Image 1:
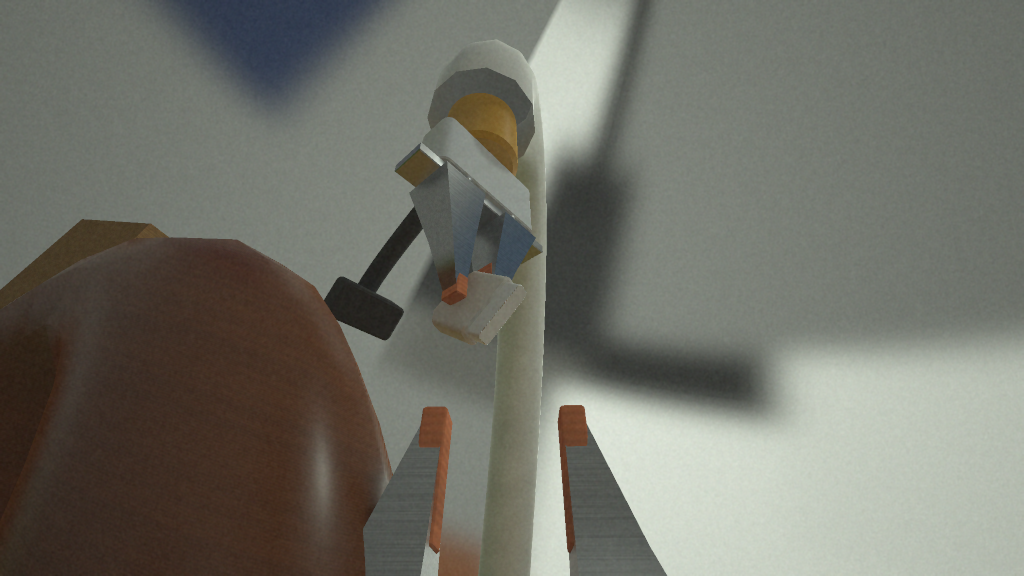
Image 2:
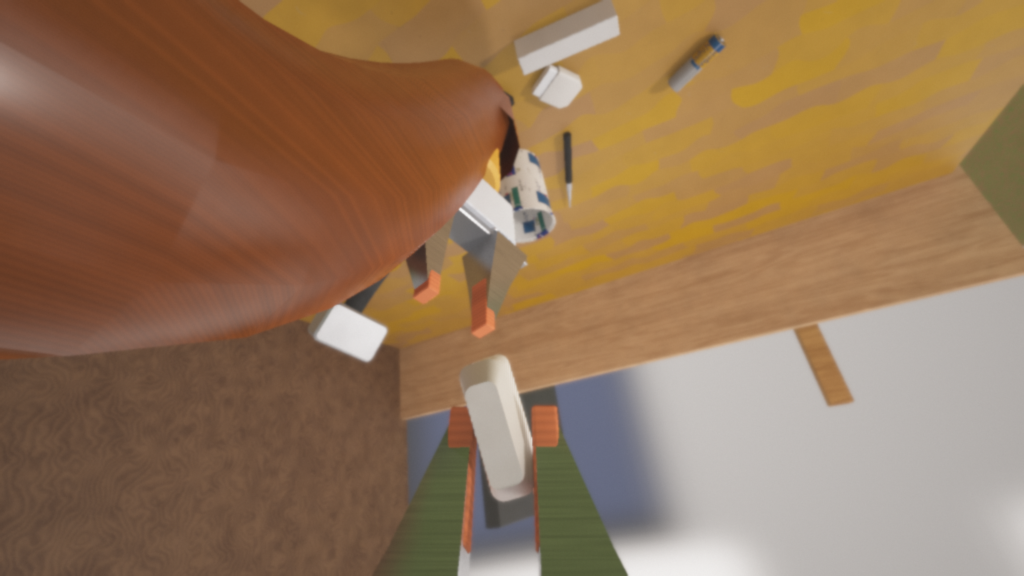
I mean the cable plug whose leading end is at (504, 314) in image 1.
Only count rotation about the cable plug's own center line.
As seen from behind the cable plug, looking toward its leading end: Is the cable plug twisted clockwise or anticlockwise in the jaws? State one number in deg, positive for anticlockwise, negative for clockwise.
16
